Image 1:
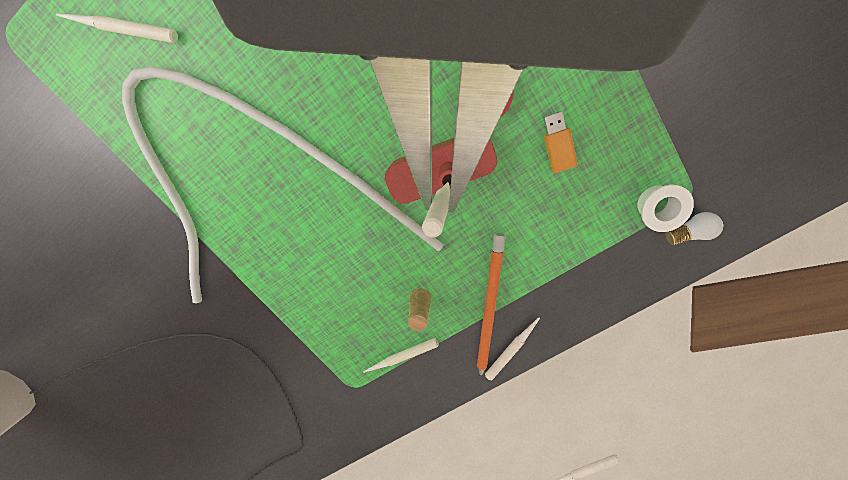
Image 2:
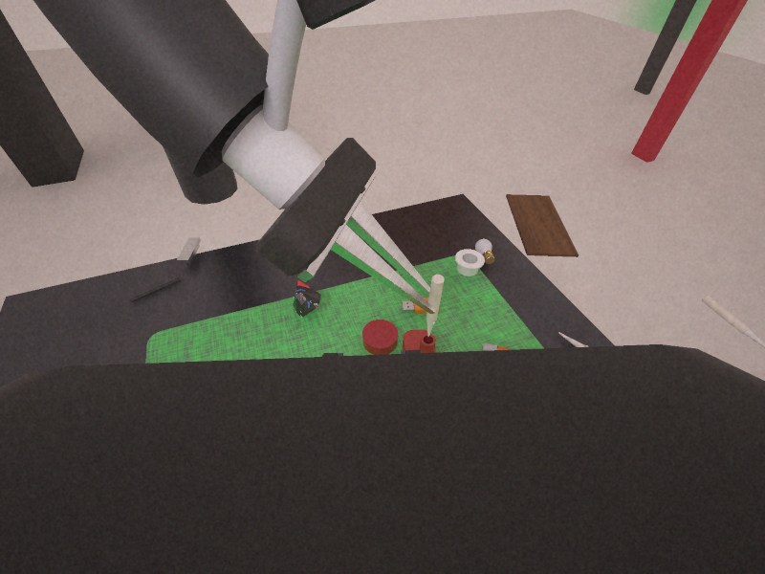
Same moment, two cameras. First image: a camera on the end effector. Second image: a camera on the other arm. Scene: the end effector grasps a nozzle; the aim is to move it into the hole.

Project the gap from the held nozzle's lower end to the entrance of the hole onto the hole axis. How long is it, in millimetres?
6.8 mm

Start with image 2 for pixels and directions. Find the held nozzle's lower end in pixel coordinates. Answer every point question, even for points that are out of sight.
(428, 335)

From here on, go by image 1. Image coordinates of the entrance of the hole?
(449, 181)

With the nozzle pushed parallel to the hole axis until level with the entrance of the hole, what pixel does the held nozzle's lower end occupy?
(447, 180)

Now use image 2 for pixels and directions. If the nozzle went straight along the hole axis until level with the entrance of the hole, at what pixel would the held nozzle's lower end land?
(427, 340)

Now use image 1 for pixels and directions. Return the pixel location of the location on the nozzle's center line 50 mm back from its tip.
(438, 210)

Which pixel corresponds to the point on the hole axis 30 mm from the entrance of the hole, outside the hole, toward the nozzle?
(450, 195)

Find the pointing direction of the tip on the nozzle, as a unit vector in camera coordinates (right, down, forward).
[0.13, -0.37, 0.92]

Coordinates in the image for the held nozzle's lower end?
(447, 183)

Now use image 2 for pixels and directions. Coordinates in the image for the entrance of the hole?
(428, 339)

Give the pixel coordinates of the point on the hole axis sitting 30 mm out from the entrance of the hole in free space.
(432, 316)

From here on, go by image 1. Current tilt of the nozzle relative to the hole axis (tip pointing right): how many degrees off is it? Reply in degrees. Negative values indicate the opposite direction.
6

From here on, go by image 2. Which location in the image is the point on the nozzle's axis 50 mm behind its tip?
(434, 299)

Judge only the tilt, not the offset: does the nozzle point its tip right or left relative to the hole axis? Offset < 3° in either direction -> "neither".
neither
